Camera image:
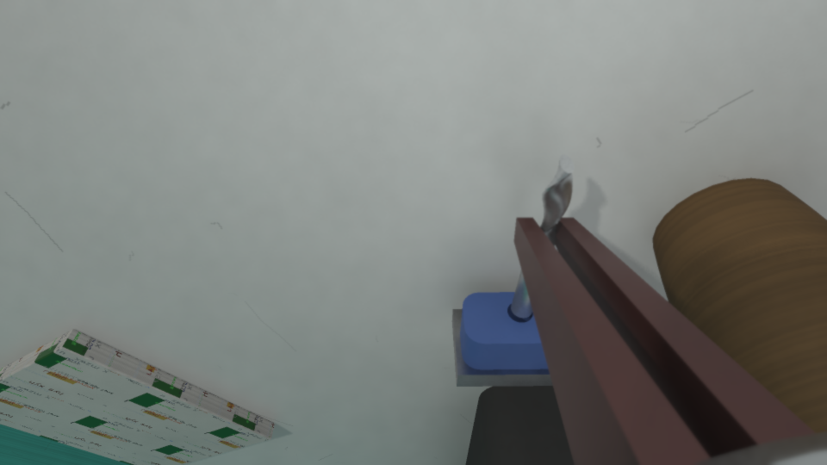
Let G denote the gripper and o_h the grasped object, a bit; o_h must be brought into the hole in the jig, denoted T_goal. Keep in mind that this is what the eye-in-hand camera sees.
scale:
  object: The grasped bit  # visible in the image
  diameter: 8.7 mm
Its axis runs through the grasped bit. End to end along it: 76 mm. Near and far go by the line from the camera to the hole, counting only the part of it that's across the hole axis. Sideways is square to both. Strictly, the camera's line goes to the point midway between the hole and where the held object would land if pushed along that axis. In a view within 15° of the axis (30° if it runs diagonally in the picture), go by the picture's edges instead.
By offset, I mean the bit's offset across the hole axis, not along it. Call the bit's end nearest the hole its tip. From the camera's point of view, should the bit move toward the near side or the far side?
Toward the far side.
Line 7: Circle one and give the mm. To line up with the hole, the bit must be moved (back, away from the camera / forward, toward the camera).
Back, away from the camera, 0.8 mm
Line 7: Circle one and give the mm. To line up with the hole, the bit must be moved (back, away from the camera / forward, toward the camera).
Back, away from the camera, 0.8 mm
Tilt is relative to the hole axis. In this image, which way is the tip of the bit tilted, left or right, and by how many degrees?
Left, 2 degrees
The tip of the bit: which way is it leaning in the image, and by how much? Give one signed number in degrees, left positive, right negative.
2°
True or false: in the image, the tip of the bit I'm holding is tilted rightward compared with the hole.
False
